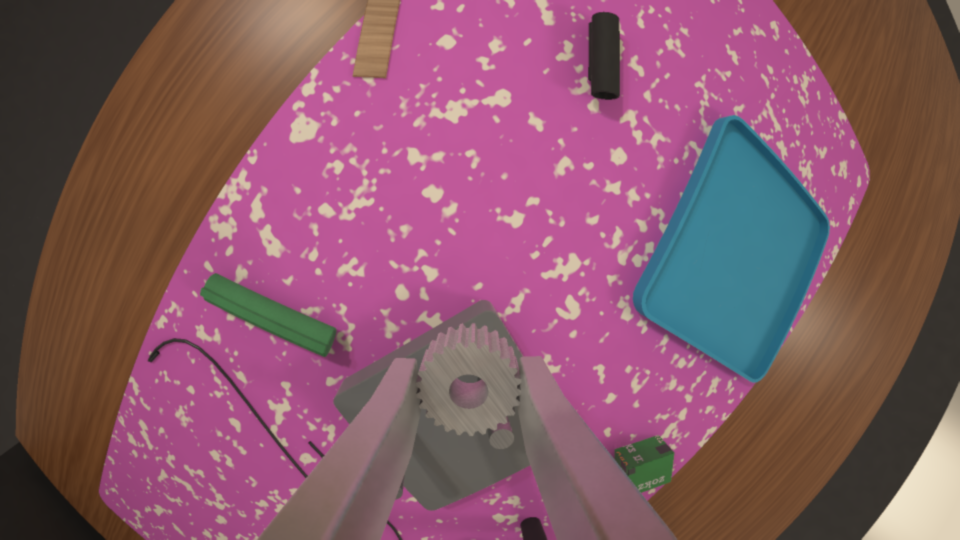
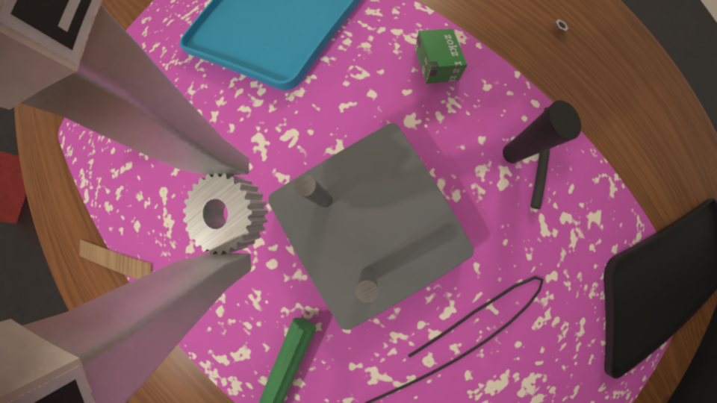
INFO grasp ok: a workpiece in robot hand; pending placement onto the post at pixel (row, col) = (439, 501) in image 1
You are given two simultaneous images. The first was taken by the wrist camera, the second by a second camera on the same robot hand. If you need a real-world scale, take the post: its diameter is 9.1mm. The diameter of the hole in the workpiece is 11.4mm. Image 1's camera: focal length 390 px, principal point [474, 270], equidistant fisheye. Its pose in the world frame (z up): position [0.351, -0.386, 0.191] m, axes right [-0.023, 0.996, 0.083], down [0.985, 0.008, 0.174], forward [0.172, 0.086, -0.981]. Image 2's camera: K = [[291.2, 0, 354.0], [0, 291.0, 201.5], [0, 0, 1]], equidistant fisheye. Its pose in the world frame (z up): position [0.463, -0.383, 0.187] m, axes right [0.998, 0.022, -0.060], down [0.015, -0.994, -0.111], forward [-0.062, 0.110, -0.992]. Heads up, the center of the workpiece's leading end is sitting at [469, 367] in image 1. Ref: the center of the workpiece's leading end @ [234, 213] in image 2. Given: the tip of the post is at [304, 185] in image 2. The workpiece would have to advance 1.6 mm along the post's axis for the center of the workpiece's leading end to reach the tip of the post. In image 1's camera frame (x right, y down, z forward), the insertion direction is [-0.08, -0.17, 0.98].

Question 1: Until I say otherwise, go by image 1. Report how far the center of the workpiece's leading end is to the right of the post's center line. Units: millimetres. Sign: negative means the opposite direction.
-5.3
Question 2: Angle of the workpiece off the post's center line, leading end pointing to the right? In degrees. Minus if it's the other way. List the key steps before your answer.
Leading end at [469, 367]
10 mm back along its center line: [469, 381]
If it were straight, that would be at [472, 381]
The difference has a component of 3.0 px to the left
At about 3.28 px/mm, that's 3.0 / 3.28 = 0.9 mm
Its tail end leans asin(0.9 / 10) = 5° that way, so its leading end points to the right
Final answer: 5
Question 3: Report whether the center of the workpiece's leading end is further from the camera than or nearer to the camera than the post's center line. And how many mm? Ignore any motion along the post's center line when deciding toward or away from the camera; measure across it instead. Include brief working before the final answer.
Image 1: leading end at [469, 367], post at [501, 439]
Image 2: leading end at [234, 213], post at [304, 185]
Let g be the gap along the axis, d the offset away from image 1's camera, and s the offset to the right in image 1
s ≈ -5.3 mm
In image 1 it looks -25.4 mm out along the axis: 0.59 g + 0.81 d + 0.02 s = -25.4
In image 2 it looks 17.5 mm out along the axis: 0.28 g - 0.64 d + 0.71 s = 17.5
Solving: g = 1.7 mm, d = -32.5 mm
Final answer: nearer, 32.5 mm
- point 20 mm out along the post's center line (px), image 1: [510, 472]
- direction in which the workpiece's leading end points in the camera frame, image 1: [0.01, -0.17, 0.98]
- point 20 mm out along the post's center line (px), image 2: [291, 175]
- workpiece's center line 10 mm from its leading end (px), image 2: [223, 213]
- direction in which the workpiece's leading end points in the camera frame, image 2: [0.06, 0.02, 1.00]
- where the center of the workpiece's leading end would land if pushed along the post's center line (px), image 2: [236, 213]
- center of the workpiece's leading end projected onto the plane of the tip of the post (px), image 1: [469, 366]
